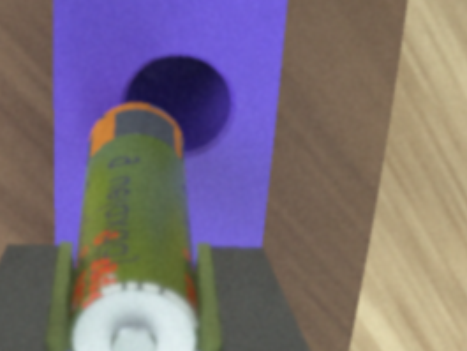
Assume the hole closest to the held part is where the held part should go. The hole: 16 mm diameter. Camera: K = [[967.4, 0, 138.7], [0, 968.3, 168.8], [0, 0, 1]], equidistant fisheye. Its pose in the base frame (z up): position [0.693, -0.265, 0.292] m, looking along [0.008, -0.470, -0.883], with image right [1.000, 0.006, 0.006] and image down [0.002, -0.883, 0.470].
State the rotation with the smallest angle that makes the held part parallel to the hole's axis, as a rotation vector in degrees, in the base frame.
[2, 0, 0]
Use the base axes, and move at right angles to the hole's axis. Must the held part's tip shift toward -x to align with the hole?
No
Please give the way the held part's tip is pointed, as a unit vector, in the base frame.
[0.01, -0.04, -1.00]
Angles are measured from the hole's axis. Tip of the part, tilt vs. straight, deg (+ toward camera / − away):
-2°
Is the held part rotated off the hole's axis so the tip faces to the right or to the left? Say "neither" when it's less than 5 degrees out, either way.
neither
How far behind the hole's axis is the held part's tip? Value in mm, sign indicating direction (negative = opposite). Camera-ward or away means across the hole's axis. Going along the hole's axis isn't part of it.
6
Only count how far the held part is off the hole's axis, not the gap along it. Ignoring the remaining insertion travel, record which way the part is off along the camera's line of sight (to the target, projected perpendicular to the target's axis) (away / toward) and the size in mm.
Away, 6 mm
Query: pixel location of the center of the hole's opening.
(178, 106)
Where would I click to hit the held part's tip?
(135, 145)
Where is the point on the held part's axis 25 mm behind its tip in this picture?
(135, 226)
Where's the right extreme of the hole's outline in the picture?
(231, 104)
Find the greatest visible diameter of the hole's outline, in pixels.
107
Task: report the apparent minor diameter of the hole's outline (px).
97
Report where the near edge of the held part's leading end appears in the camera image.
(133, 102)
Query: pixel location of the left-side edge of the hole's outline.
(124, 109)
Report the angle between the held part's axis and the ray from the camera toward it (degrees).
24
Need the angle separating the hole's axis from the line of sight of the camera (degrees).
24
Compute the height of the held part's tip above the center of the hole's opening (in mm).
0
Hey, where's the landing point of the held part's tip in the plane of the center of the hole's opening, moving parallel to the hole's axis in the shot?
(135, 144)
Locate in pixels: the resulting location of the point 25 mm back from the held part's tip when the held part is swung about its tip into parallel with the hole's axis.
(136, 232)
